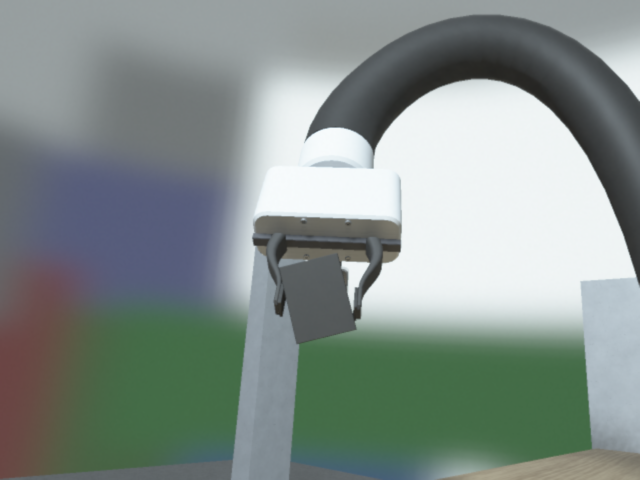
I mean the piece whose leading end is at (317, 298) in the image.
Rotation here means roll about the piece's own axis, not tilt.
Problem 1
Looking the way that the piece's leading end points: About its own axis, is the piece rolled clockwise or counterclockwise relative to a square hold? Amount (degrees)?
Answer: clockwise, 17 degrees
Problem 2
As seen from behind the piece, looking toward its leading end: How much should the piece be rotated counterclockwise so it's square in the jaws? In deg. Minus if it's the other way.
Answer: 17
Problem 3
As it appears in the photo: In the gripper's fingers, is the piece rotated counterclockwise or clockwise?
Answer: counterclockwise
